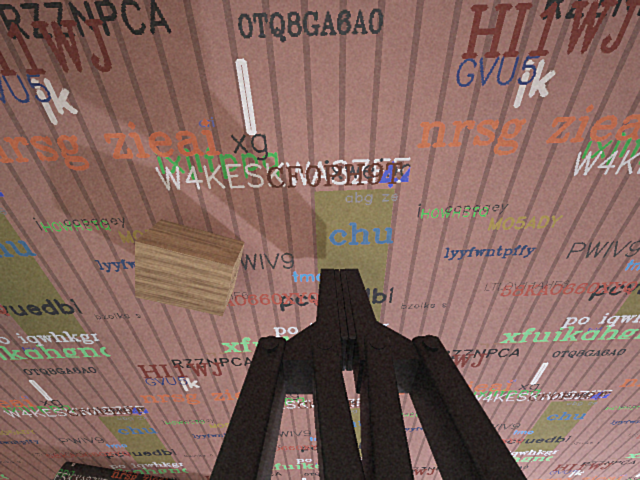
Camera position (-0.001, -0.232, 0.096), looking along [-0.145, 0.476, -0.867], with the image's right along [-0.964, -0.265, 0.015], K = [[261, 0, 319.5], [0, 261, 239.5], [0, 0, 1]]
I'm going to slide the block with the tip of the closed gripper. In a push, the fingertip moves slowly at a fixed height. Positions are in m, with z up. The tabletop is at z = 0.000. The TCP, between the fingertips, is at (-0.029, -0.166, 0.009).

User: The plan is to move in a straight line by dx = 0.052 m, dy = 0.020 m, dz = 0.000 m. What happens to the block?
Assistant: It slides, and turns clockwise by about 30° (seen from above).

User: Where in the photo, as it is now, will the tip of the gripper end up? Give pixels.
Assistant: (210, 295)
